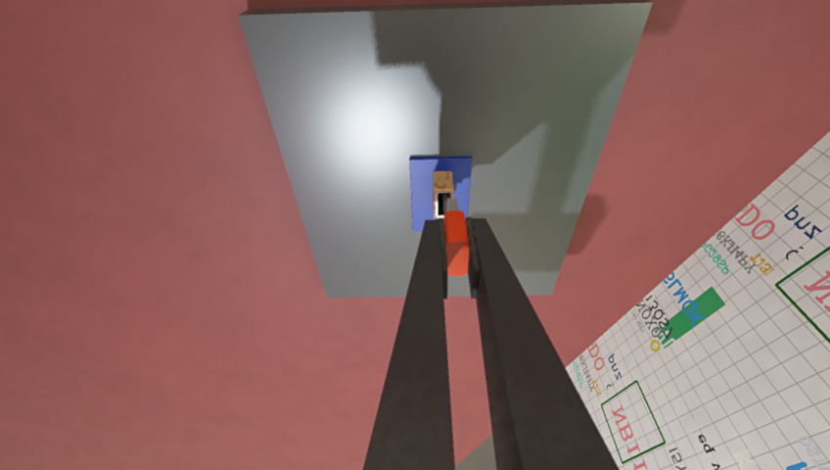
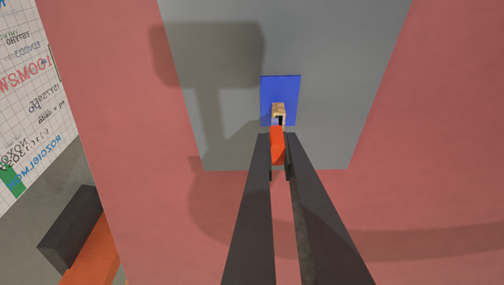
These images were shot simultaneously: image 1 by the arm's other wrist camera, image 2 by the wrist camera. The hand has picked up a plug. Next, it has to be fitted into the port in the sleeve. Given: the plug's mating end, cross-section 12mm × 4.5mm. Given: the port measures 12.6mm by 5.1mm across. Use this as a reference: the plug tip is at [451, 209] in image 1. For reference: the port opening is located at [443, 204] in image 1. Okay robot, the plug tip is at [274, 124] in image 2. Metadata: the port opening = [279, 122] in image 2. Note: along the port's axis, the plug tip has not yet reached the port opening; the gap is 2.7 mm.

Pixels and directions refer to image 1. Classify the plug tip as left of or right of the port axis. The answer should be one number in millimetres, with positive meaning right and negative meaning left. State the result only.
3.4
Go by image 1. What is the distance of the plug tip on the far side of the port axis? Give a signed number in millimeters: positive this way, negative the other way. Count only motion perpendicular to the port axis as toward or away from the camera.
0.7
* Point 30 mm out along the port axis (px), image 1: [447, 253]
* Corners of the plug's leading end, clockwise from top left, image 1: [446, 198], [457, 197], [456, 219], [446, 220]
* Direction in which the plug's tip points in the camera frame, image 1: [0.00, -0.66, 0.75]
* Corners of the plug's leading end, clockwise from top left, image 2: [271, 117], [277, 117], [277, 131], [271, 131]
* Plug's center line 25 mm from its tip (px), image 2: [277, 149]
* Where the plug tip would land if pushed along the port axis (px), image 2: [274, 122]
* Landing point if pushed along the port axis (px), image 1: [451, 205]
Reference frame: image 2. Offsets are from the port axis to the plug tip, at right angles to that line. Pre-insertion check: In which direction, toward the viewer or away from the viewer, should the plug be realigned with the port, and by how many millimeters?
Away from the viewer, 0.8 mm
